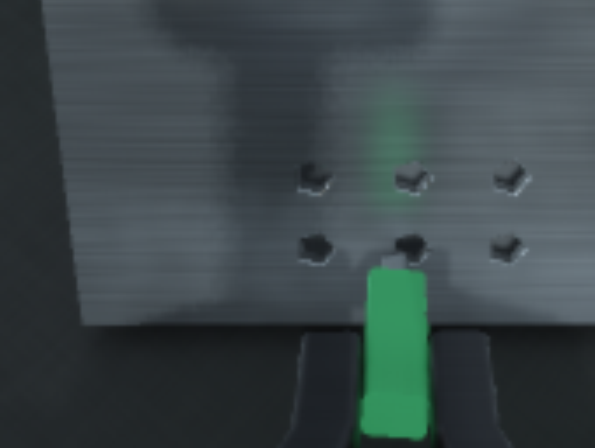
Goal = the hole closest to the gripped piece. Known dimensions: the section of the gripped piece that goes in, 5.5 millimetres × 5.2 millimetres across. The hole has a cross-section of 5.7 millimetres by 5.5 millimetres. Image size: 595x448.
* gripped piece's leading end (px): x=396, y=268
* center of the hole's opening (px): x=411, y=249
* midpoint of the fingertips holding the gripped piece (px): x=395, y=369
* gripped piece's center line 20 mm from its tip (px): x=395, y=327
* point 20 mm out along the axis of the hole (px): x=413, y=326
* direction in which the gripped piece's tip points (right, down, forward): [0.01, -0.20, 0.98]
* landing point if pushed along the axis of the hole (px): x=396, y=259
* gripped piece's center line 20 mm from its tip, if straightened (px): x=396, y=348
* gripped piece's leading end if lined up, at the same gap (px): x=411, y=258
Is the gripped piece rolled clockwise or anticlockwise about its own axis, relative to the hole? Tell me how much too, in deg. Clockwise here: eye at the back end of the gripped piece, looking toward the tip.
Can't tell exactly from this view: probably between 15.0 deg clockwise and 13.0 deg anticlockwise. I'd look again from closer, or from another side.
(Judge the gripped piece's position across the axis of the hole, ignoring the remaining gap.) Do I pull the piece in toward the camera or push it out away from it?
Pull it in toward the camera, 1.7 mm.
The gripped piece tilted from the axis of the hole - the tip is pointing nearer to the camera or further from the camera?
further
